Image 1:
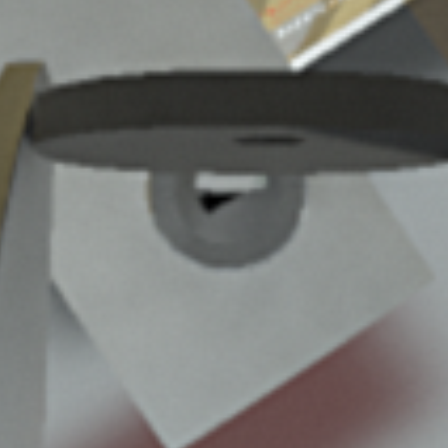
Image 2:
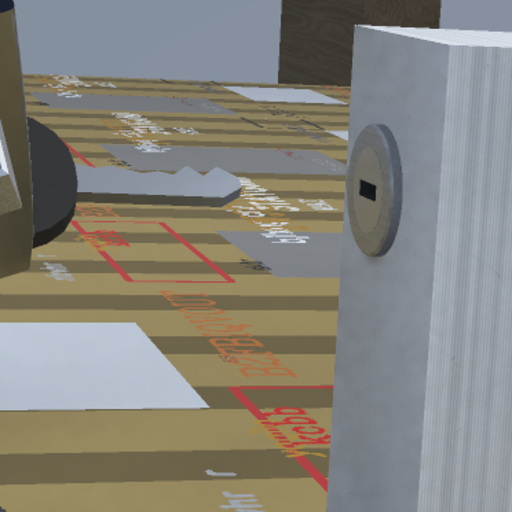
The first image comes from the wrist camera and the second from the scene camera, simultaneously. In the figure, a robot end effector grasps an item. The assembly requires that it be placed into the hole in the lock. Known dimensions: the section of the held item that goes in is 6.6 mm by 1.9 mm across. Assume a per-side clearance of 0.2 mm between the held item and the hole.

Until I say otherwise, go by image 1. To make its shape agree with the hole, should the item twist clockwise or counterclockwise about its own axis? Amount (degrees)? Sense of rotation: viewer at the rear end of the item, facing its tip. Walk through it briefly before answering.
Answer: Across its tip, its midline runs from [218, 180] to [238, 180]
Matched to the hole, that would run from [220, 186] to [236, 175]
So it's rolled about 34° clockwise
Final answer: Counterclockwise, 34°
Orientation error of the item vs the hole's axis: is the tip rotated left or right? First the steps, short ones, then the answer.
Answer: Tip at [228, 180]
50 mm back along its center line: [278, 100]
If it were straight, that would be at [231, 110]
The difference has a component of 46.1 px right
At about 20.31 px/mm, that's 46.1 / 20.31 = 2.3 mm
Its rear end leans asin(2.3 / 50) = 3° that way, so its tip points left
Final answer: Left
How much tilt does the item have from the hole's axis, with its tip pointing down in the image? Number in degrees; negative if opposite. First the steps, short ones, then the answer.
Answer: Tip at [228, 180]
50 mm back along its center line: [278, 100]
If it were straight, that would be at [231, 110]
The difference has a component of 10.3 px up in the image
At about 19.91 px/mm, that's 10.3 / 19.91 = 0.5 mm
Its rear end leans asin(0.5 / 50) = 1° that way, so its tip points down in the image
Final answer: 1
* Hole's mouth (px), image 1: [227, 191]
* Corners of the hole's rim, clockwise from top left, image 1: [197, 199], [246, 166], [257, 183], [208, 216]
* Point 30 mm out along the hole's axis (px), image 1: [228, 171]
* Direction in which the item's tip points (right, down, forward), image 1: [-0.08, 0.11, 0.99]
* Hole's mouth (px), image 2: [368, 190]
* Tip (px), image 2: [239, 187]
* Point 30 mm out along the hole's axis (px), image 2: [167, 187]
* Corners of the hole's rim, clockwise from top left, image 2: [360, 179], [376, 185], [375, 202], [359, 194]
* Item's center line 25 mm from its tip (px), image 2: [64, 180]
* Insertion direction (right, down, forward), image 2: [0.94, -0.03, 0.35]
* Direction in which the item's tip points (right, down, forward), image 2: [0.95, 0.00, 0.32]
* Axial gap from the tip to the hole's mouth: 19.5 mm
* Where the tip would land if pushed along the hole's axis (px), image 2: [368, 189]
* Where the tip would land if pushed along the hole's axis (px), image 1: [227, 192]
